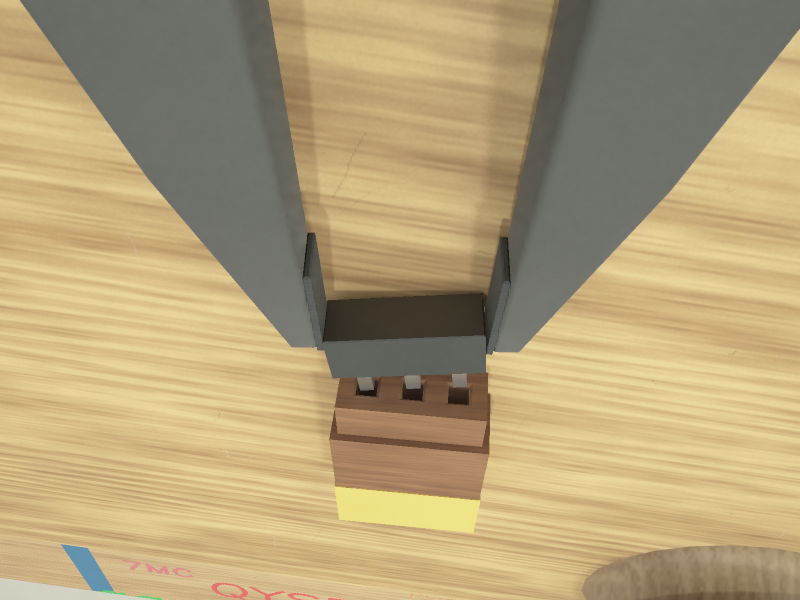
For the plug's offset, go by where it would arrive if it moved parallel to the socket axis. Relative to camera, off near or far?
Far

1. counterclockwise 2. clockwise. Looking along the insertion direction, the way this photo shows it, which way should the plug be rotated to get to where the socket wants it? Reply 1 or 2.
2

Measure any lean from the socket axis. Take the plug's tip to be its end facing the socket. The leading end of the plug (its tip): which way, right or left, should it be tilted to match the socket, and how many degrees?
Left, 6°

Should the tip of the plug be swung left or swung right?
It should be swung left.

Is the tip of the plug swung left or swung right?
It's swung right.
